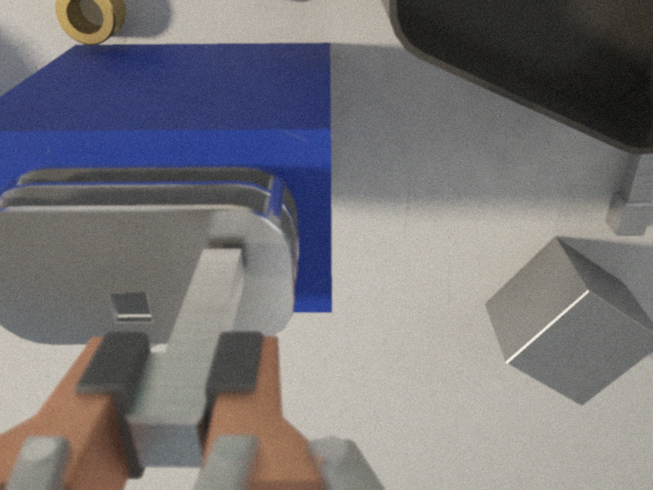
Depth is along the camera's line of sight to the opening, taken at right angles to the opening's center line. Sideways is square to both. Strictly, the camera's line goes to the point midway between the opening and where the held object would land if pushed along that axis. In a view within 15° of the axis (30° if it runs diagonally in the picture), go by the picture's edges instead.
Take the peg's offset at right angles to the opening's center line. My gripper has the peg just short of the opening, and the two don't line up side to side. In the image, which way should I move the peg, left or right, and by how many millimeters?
Left, 19.5 mm
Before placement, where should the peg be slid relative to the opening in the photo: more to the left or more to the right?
It should be slid more to the left.
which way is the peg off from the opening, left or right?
right
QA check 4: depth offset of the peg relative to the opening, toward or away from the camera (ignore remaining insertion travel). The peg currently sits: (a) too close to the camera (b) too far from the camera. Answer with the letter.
a
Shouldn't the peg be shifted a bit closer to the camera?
No
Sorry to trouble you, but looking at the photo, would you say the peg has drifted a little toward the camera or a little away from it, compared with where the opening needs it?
toward
